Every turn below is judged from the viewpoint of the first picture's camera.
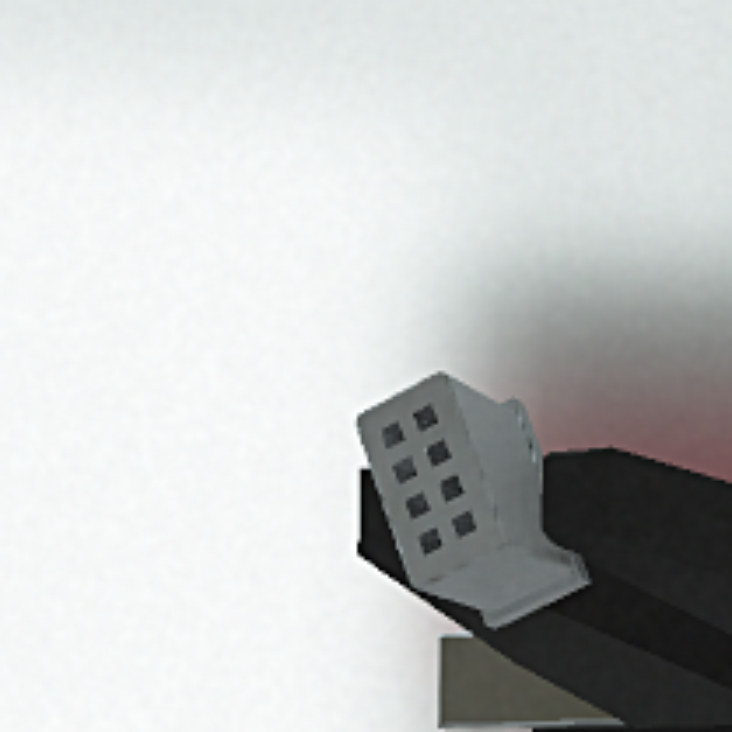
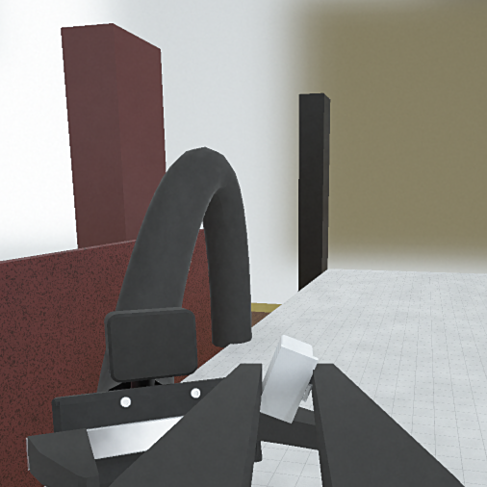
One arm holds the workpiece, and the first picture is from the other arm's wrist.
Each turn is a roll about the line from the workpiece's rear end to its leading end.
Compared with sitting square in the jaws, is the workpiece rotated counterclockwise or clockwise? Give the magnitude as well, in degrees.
Counterclockwise, 22°
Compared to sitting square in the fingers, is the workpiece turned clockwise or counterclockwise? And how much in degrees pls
Counterclockwise, 22°
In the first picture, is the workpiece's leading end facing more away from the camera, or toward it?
Toward
